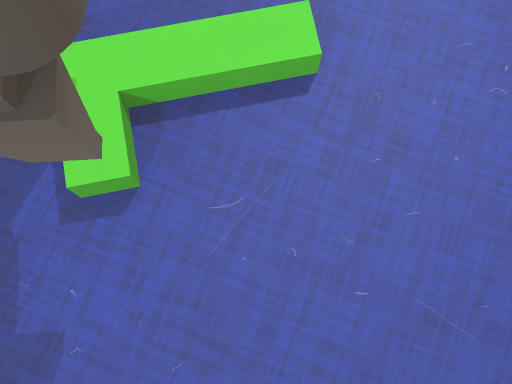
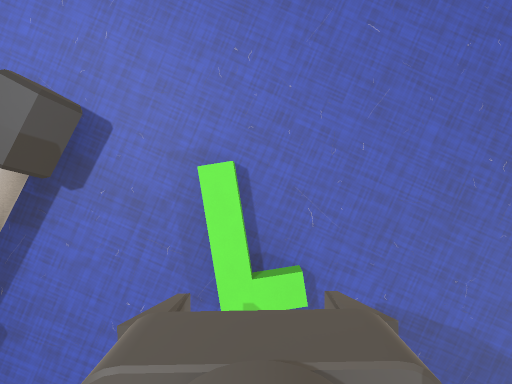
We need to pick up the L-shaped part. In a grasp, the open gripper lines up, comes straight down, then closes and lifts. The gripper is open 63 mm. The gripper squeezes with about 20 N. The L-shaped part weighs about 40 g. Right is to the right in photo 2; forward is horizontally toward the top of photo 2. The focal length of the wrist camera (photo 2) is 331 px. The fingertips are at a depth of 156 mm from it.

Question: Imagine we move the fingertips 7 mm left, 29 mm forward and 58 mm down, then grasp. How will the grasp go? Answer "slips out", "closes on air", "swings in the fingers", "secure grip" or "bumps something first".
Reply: secure grip

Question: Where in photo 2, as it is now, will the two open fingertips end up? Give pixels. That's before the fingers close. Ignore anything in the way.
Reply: [197, 231] and [295, 229]

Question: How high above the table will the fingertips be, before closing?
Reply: 7 mm
